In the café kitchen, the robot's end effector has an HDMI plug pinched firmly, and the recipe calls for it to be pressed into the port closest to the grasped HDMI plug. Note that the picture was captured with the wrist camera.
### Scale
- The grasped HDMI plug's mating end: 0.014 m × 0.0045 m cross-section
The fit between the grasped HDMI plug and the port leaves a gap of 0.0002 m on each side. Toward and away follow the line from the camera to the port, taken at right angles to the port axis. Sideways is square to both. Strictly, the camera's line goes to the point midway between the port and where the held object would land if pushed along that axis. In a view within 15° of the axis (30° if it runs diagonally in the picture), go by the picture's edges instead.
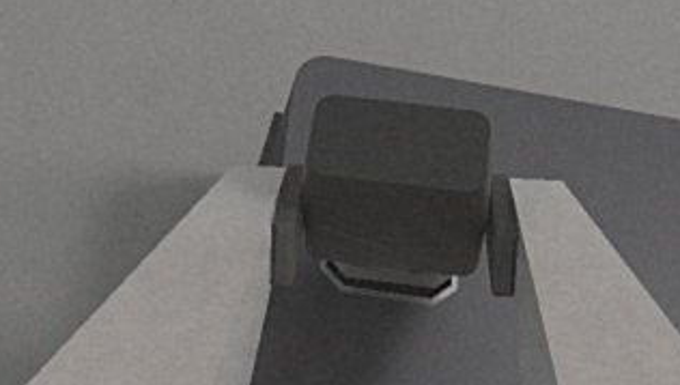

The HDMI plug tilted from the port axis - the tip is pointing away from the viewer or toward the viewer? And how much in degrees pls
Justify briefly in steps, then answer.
Tip at (393, 263)
20 mm back along its center line: (397, 183)
If it were straight, that would be at (437, 181)
The difference has a component of 19.4 px toward the viewer
At about 8.92 px/mm, that's 19.4 / 8.92 = 2.2 mm
Its top leans asin(2.2 / 20) = 6° that way, so its tip points away from the viewer
=> Away, 6°

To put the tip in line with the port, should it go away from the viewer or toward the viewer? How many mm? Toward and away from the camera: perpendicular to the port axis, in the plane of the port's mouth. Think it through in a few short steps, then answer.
Tip at (393, 263), port at (389, 271)
Gap along the axis ≈ 2.4 mm
Pushed straight in, it lands at (388, 272)
Its miss has a component of 0.7 px toward the viewer
Scale that way ≈ 8.29 px/mm
Offset = 0.7 / 8.29 = 0.1 mm
=> Away, 0.1 mm
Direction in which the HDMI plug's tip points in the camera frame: [-0.04, 0.61, 0.79]
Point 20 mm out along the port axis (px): (432, 192)
